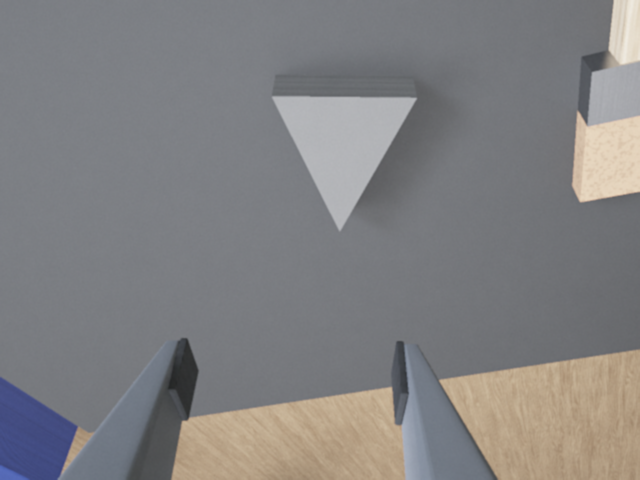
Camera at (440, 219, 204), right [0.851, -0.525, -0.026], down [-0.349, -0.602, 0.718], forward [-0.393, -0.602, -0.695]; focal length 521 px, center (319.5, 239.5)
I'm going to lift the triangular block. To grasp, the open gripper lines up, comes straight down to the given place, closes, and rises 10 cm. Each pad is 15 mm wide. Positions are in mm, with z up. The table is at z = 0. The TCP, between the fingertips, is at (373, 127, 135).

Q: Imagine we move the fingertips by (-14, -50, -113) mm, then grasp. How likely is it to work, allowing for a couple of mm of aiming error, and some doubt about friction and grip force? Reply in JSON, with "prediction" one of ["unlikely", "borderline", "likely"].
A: {"prediction": "unlikely"}

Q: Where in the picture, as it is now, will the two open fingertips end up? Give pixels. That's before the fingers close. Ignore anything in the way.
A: (289, 202) and (396, 203)

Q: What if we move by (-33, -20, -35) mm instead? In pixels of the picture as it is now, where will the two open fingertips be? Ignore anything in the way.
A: (180, 319) and (324, 321)

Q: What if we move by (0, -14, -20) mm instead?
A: (239, 319) and (410, 321)
